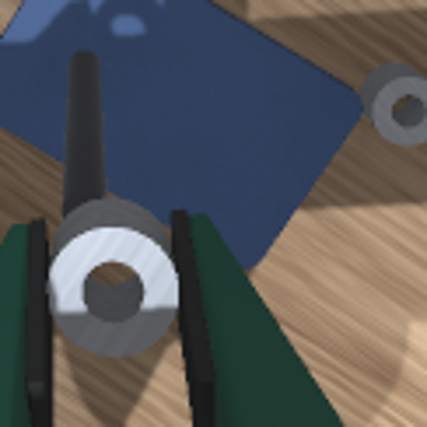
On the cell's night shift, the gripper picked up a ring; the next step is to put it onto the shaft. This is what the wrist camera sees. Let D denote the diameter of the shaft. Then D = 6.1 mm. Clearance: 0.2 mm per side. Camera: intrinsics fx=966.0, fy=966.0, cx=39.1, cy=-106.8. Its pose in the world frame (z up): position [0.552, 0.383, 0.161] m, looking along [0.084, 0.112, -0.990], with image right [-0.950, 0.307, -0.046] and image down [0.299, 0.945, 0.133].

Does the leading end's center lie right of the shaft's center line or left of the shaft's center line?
right
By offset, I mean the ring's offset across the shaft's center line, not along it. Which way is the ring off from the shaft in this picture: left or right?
right
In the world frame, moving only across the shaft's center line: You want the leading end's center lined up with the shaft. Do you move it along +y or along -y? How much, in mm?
+y, 2.1 mm
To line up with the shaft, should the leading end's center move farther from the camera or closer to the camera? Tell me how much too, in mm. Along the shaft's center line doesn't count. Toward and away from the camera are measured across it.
farther, 3.0 mm
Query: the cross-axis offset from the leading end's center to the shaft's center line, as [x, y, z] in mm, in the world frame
[3.8, 2.1, 0.0]
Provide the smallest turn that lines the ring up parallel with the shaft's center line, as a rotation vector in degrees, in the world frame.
[-5, 1, 0]
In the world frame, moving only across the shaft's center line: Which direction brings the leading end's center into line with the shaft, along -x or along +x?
+x
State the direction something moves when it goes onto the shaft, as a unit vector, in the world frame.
[0.00, 0.00, -1.00]
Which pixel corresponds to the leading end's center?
(111, 256)
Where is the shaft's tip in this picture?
(84, 212)
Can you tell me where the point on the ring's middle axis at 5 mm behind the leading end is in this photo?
(112, 275)
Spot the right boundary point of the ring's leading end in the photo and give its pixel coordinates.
(171, 256)
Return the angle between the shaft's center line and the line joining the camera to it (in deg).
26 deg
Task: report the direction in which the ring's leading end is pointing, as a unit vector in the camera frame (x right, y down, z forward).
[0.05, -0.03, 1.00]
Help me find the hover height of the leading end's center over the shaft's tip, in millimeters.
17.3 mm
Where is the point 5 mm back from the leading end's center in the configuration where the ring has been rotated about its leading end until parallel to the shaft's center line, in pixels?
(112, 279)
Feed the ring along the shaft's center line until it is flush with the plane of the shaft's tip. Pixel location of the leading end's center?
(107, 190)
